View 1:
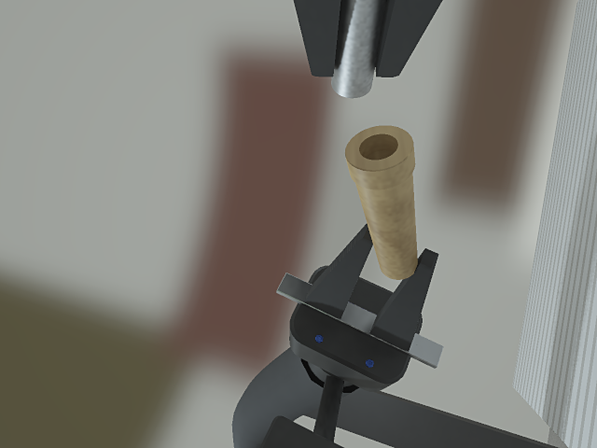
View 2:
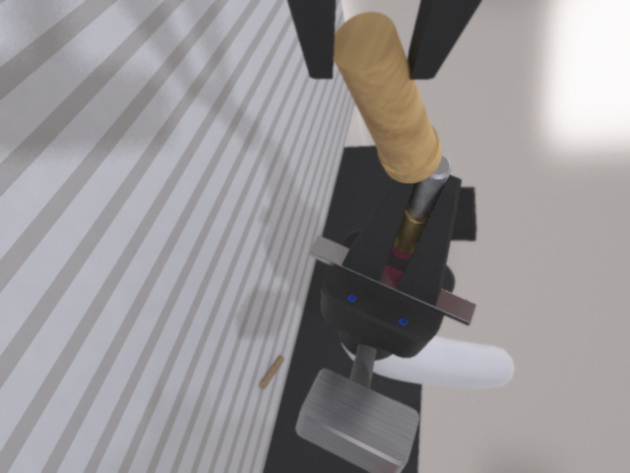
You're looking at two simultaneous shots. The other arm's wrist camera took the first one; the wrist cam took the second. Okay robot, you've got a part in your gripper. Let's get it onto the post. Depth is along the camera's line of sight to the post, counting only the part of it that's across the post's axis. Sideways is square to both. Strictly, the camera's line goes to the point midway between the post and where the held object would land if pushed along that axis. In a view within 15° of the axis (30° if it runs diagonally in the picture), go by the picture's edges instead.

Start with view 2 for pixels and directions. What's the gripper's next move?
Tilt the part's tail end 16° right and 10° away from the camera, pivoting on its leading end. Move the part 10.0 mm right and 8.7 mm away from the camera. Then guide it straight on.
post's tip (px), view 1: (351, 86)
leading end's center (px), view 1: (378, 146)
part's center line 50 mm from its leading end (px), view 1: (395, 243)
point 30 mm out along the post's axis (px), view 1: (342, 153)
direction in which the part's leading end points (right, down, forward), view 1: [-0.24, -0.64, -0.73]
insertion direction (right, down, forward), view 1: [0.02, -0.50, -0.87]
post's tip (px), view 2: (437, 164)
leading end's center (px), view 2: (411, 156)
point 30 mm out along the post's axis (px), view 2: (455, 120)
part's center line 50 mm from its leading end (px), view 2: (377, 76)
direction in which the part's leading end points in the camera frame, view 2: [0.34, 0.26, 0.90]
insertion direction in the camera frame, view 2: [0.03, 0.34, 0.94]
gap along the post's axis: 15.2 mm
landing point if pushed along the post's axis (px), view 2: (406, 175)
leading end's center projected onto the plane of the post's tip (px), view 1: (386, 111)
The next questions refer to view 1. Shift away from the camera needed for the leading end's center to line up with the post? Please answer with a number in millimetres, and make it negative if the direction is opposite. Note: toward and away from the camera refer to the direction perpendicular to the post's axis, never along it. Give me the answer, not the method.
7.3
